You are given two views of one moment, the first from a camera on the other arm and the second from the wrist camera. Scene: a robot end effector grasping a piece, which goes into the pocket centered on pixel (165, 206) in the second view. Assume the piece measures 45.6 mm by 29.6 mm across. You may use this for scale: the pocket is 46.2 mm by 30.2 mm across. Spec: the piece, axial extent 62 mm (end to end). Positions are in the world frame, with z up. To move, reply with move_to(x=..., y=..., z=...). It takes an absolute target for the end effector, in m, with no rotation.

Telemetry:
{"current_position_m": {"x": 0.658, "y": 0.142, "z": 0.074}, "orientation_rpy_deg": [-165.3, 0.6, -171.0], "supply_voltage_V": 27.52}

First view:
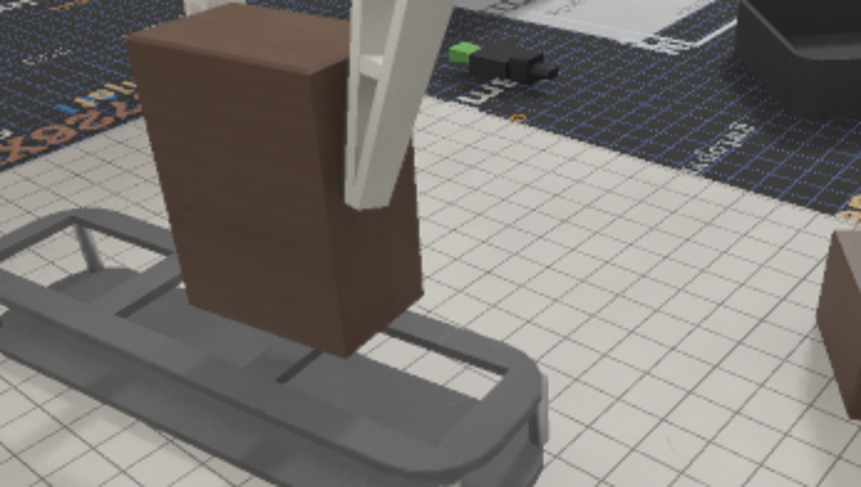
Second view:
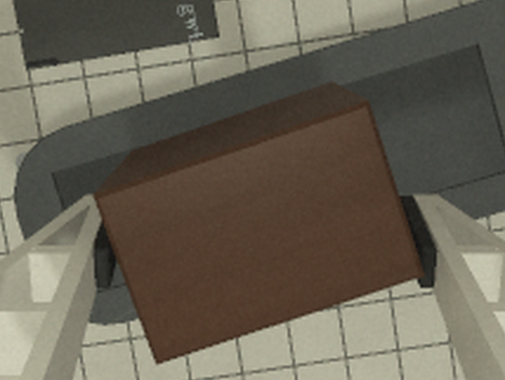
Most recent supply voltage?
27.52 V
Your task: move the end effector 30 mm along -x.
move_to(x=0.628, y=0.142, z=0.074)
